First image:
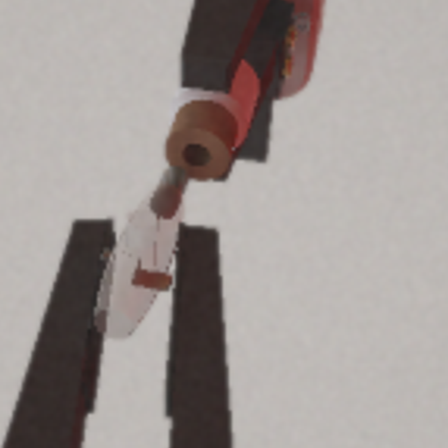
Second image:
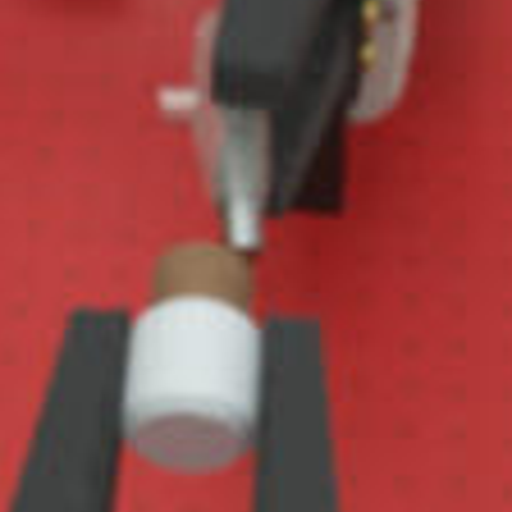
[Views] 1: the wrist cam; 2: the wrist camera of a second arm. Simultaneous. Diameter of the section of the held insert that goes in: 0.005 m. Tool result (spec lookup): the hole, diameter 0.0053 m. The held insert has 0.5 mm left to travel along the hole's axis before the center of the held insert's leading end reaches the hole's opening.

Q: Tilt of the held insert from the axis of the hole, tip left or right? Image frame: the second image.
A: right

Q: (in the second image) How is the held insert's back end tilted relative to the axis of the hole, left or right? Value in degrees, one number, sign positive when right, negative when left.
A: -7.5

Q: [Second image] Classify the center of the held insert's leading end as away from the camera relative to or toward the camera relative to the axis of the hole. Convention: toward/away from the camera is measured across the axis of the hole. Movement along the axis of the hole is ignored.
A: toward

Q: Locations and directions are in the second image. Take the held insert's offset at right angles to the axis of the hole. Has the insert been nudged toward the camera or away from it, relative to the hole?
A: Toward it
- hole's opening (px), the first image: [196, 155]
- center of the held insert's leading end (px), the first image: [176, 175]
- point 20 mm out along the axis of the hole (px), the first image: [170, 231]
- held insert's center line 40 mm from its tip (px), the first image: [117, 316]
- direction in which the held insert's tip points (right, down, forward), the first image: [0.21, -0.60, 0.77]
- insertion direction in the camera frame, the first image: [0.21, -0.70, 0.68]
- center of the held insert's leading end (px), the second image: [244, 255]
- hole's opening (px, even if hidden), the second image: [203, 276]
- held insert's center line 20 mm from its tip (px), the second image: [231, 138]
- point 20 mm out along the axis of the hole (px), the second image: [214, 158]
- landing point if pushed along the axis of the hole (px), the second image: [243, 259]
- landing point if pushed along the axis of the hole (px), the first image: [177, 173]

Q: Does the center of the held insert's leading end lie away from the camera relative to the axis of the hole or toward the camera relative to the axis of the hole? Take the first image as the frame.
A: away

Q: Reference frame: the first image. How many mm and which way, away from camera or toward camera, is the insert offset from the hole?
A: 5.6 mm away from the camera.
